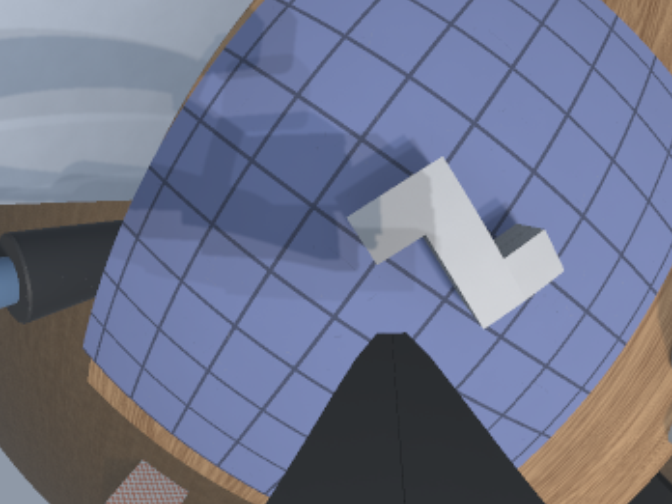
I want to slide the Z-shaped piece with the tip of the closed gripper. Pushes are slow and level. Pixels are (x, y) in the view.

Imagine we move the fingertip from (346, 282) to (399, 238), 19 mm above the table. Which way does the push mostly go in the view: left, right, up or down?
right

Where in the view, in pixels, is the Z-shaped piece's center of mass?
(457, 242)

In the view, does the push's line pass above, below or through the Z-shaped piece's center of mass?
Above it

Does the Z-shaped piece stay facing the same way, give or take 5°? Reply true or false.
false
